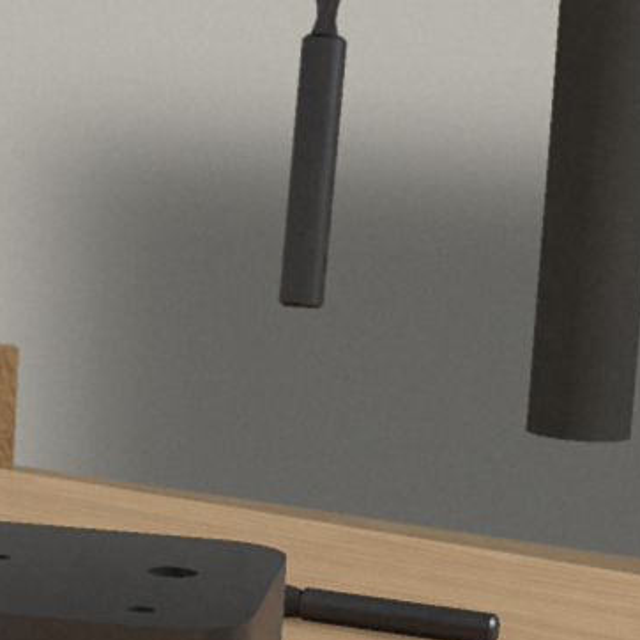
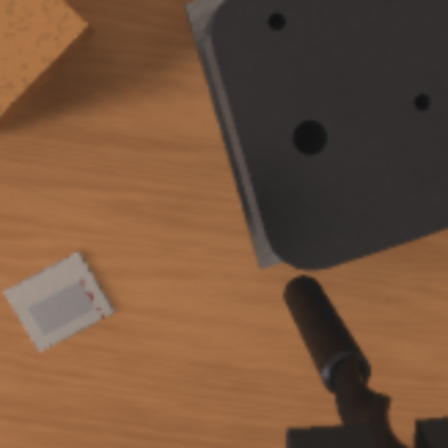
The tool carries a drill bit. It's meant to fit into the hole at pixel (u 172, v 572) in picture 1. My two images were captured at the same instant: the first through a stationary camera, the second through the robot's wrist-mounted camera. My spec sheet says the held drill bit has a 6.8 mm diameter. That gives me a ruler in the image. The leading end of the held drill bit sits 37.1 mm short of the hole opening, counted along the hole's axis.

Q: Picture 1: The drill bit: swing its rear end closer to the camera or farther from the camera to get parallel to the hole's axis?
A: Closer
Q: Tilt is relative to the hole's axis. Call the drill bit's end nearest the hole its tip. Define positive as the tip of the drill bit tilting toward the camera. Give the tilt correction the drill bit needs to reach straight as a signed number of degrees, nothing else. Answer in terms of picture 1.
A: -4
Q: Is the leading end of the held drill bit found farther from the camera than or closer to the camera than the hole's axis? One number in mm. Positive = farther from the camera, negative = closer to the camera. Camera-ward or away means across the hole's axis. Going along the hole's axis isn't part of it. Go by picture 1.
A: +20.3
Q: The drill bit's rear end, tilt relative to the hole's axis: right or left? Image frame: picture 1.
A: Right
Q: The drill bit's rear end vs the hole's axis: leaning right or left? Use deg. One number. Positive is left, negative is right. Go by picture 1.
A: -2
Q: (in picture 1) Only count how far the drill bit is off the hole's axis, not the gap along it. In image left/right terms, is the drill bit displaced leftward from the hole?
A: No
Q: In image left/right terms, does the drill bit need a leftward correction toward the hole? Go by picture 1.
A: Yes
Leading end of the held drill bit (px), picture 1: (300, 307)
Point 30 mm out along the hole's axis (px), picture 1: (184, 361)
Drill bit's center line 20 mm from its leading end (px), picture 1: (312, 172)
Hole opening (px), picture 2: (310, 137)
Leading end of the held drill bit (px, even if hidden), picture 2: (302, 292)
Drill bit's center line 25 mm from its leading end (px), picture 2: (328, 339)
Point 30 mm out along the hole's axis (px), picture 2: (337, 147)
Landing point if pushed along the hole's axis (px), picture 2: (275, 255)
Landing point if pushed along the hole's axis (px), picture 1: (284, 551)
